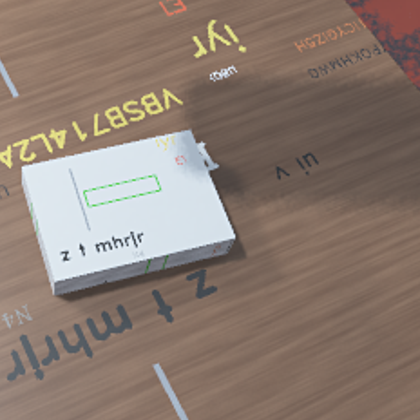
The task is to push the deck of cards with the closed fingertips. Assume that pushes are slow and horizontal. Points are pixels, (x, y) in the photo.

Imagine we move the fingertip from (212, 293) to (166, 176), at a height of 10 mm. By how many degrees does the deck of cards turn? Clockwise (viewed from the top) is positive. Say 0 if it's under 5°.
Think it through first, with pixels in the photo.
In the photo, it goes mostly up.
The center of mass is at (124, 209).
The push's line passes right of the center of mass.
Pushing up, right of the center of mass, turns it counterclockwise.
Answer: -43
